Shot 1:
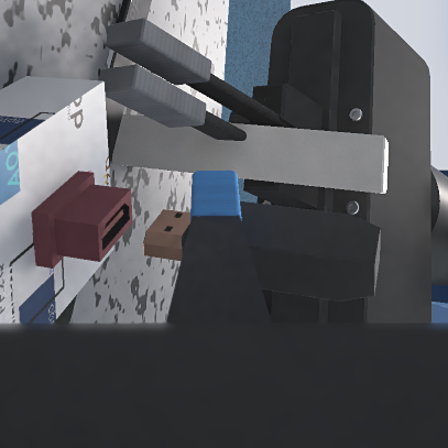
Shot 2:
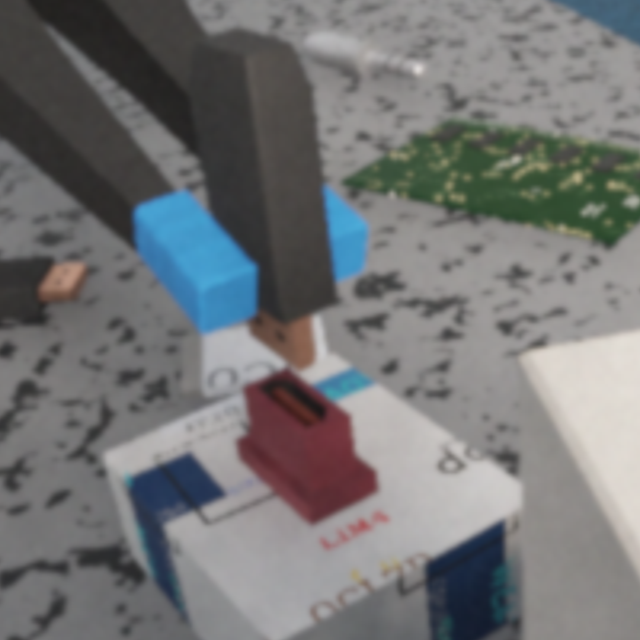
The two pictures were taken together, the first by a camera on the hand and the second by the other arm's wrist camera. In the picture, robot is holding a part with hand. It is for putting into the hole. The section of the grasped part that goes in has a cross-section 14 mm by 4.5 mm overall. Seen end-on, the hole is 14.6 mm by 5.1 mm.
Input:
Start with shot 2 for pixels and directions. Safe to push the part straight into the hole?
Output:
Yes. It's lined up and straight, so slide it straight in.

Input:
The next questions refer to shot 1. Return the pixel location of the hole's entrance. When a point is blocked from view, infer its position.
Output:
[116, 223]

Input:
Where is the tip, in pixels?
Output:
[154, 229]

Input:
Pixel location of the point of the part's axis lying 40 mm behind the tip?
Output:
[348, 256]

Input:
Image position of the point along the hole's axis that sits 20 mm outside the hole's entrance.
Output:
[205, 236]

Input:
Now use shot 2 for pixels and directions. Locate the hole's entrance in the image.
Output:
[294, 400]

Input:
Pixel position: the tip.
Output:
[286, 348]

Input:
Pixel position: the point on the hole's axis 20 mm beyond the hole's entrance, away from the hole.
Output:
[276, 280]

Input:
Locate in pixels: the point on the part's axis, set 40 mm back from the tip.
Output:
[247, 80]

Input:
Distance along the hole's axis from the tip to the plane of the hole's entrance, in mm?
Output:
9 mm

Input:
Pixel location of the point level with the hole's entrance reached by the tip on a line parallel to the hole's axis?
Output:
[294, 400]

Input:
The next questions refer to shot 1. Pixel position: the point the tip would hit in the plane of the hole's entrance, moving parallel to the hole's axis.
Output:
[116, 223]
